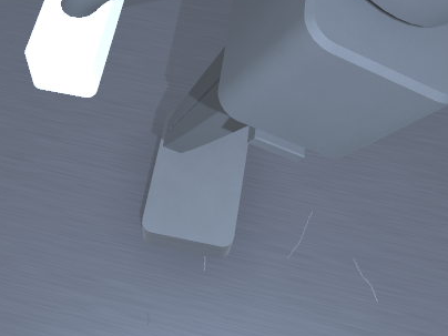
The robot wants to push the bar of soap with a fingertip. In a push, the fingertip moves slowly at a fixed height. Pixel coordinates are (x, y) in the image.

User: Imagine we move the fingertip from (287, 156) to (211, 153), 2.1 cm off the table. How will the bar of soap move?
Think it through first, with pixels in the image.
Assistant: In the image, it goes mostly left.
The center of mass is at (197, 181).
The push's line passes above the center of mass.
Pushing left, above the center of mass, turns it counterclockwise.
Answer: It slides, and turns counterclockwise by about 20° (seen from above).
